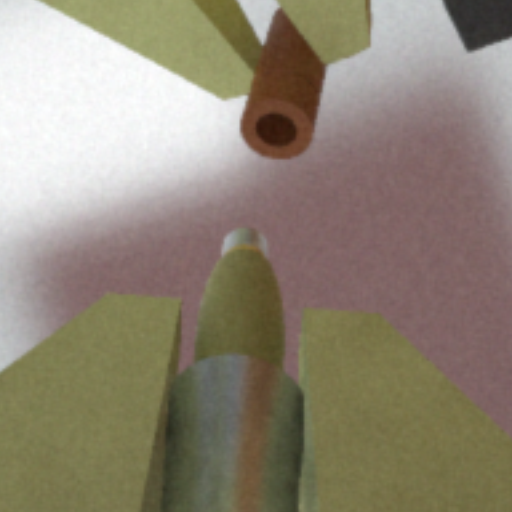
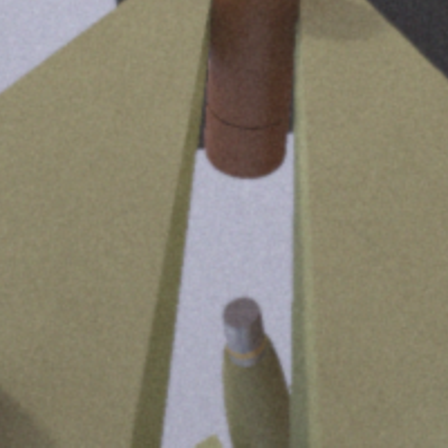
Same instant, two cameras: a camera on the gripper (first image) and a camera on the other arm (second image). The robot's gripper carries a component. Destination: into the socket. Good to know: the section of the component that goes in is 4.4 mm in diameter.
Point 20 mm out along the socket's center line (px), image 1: (246, 247)
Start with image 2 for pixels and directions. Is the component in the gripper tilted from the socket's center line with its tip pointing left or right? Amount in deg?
Left, 12 deg
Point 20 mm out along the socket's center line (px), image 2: (235, 296)
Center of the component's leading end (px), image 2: (241, 312)
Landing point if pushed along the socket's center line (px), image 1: (277, 122)
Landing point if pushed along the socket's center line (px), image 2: (251, 155)
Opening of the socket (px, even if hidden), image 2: (245, 149)
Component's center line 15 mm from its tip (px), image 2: (261, 423)
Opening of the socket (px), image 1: (276, 130)
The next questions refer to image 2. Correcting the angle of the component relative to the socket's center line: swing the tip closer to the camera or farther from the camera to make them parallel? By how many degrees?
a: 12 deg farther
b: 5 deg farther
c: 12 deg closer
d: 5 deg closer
d
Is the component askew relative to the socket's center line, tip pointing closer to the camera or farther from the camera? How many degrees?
Farther, 5 deg
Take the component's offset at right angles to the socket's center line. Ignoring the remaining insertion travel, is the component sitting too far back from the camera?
No.
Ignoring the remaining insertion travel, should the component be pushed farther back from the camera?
Yes.
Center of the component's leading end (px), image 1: (245, 245)
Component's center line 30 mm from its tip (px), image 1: (232, 473)
